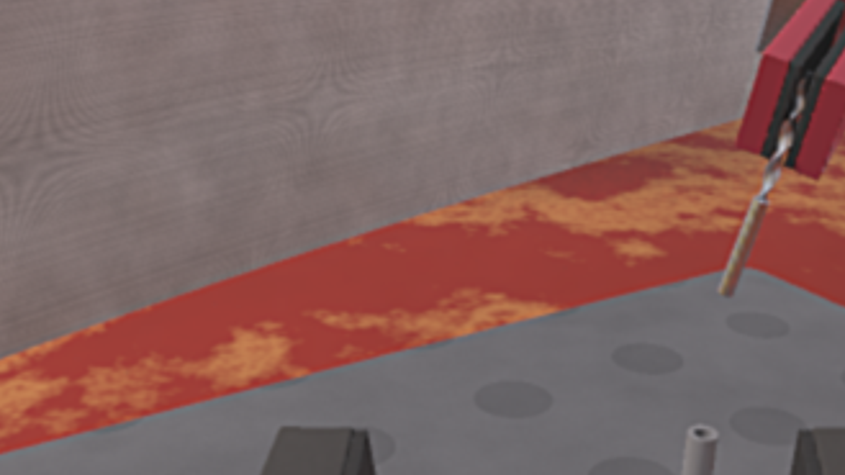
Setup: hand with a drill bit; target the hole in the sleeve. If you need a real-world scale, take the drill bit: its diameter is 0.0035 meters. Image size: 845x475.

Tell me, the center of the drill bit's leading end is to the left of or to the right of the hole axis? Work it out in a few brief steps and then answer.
Leading end at (725, 294), hole at (702, 433)
Gap along the axis ≈ 34.7 mm
Pushed straight in, it lands at (707, 433)
Its miss has a component of 4.2 px to the right
Scale that way ≈ 4.33 px/mm
Offset = 4.2 / 4.33 = 1.0 mm
Answer: Right
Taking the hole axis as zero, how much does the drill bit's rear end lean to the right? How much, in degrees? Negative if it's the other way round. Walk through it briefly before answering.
Leading end at (725, 294)
50 mm back along its center line: (806, 81)
If it were straight, that would be at (751, 65)
The difference has a component of 56.5 px to the right
At about 4.97 px/mm, that's 56.5 / 4.97 = 11.4 mm
Its rear end leans asin(11.4 / 50) = 13° that way, so its leading end points to the left
Answer: 13
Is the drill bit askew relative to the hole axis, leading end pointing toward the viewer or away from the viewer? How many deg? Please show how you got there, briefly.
If it were straight, the drill bit would be seen about 69° from end-on
It's seen about 66° from end-on
Its rear end leans 69 - 66 = 3° toward the viewer, so its leading end points away from the viewer
Answer: 3 degrees away
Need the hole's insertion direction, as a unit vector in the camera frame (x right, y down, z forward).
[-0.06, 0.91, 0.41]
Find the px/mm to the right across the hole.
4.3
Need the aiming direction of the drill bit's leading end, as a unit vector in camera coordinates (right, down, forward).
[-0.28, 0.83, 0.48]
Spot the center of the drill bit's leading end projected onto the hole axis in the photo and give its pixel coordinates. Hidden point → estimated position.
(720, 293)
